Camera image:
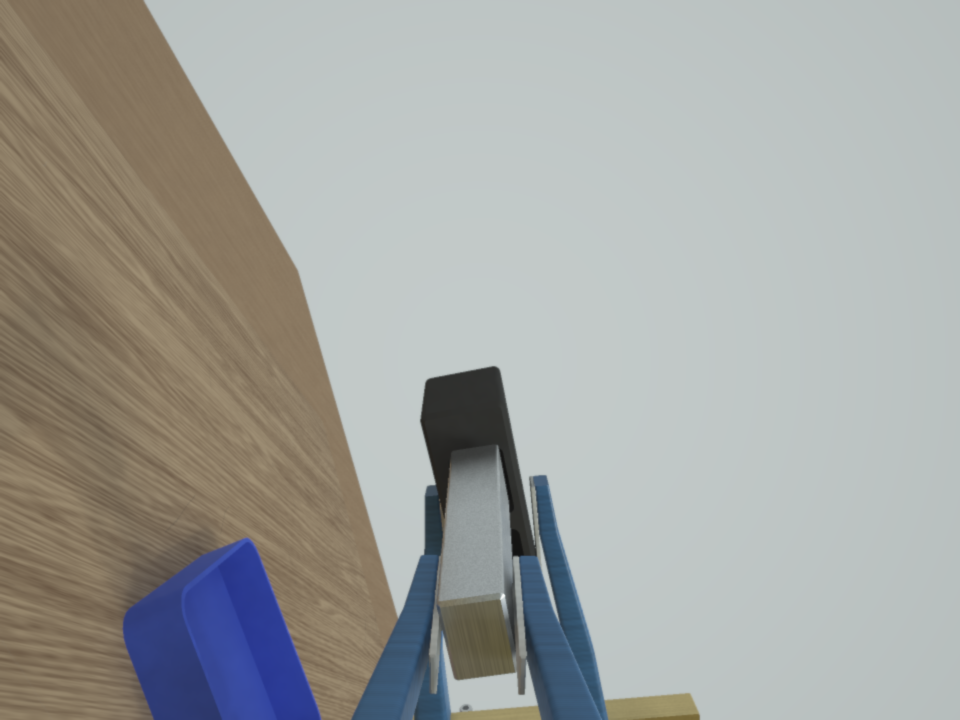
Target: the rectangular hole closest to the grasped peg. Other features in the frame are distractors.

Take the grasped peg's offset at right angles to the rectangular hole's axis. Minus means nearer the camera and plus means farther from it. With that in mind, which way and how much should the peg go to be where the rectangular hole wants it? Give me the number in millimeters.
+4.8 mm

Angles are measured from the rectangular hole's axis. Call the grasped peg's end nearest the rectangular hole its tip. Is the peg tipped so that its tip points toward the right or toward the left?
Its tip points toward the right.

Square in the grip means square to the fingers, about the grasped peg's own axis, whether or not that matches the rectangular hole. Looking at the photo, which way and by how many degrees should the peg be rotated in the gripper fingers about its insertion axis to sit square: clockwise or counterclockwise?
clockwise, 11°

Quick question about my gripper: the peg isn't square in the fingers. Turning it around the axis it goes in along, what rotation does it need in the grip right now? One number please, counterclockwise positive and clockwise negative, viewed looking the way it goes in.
-11°
